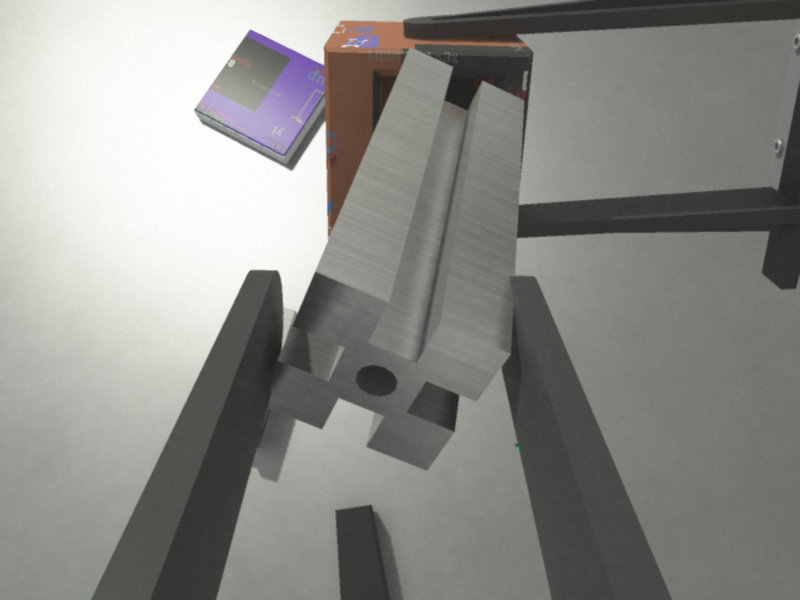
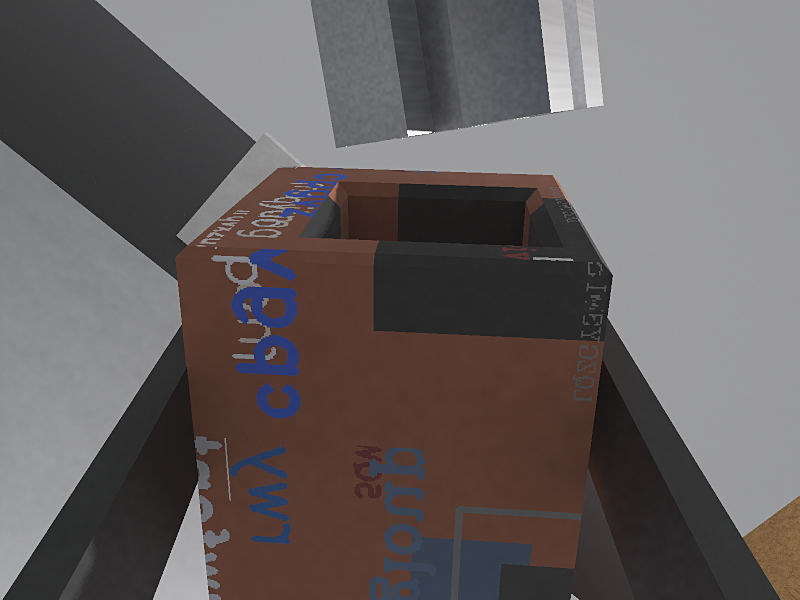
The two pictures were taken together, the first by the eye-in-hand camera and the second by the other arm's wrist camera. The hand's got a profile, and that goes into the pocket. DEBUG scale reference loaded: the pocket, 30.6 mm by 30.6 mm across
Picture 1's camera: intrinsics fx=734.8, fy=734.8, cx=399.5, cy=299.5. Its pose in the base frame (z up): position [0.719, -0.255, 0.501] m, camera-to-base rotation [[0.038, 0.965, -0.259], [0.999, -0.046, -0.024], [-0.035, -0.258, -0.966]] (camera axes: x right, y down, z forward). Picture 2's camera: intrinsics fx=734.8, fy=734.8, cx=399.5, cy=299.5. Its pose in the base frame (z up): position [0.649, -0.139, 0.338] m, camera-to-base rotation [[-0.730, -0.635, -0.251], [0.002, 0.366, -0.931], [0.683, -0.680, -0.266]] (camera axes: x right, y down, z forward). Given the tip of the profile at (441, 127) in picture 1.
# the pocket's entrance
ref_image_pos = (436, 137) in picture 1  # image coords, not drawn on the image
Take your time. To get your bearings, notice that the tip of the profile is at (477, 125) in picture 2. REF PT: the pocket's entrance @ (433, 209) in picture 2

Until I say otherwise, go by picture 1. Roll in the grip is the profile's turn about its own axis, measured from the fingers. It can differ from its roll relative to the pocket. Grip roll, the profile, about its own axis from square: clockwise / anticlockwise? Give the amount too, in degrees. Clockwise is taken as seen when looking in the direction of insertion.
21° clockwise

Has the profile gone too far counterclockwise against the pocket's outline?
No

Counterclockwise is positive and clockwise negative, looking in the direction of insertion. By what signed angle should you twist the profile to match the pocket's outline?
+22°

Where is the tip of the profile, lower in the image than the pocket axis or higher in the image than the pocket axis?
higher

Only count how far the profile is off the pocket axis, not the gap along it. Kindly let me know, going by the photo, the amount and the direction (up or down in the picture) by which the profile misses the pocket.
Up, 5.8 mm
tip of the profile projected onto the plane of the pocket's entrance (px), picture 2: (472, 211)
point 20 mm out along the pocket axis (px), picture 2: (438, 71)
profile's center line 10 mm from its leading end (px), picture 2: (467, 54)
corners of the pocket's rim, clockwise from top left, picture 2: (348, 184), (526, 190), (546, 242), (315, 233)

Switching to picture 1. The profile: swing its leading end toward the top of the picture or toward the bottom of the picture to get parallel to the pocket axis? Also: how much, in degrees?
10° down

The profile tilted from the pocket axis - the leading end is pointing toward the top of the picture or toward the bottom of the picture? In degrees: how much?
10° up
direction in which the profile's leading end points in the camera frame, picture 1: [0.15, -0.60, 0.78]
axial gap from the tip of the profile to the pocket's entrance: 12.7 mm

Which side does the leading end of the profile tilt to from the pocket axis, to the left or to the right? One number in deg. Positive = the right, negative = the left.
+9
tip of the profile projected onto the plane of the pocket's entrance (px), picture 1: (439, 115)
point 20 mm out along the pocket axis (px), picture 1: (440, 158)
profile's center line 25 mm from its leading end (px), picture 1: (429, 174)

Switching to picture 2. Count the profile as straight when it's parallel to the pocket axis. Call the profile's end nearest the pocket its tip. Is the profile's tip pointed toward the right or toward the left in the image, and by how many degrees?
Toward the right, 11°

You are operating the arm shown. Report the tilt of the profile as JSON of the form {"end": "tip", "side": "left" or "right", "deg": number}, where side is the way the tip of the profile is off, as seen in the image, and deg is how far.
{"end": "tip", "side": "right", "deg": 11}

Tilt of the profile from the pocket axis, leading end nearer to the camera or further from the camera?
nearer

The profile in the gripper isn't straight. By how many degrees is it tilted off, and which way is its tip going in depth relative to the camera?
9°, tip toward the camera

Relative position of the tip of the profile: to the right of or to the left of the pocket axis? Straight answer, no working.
right

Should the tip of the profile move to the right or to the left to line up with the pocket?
left
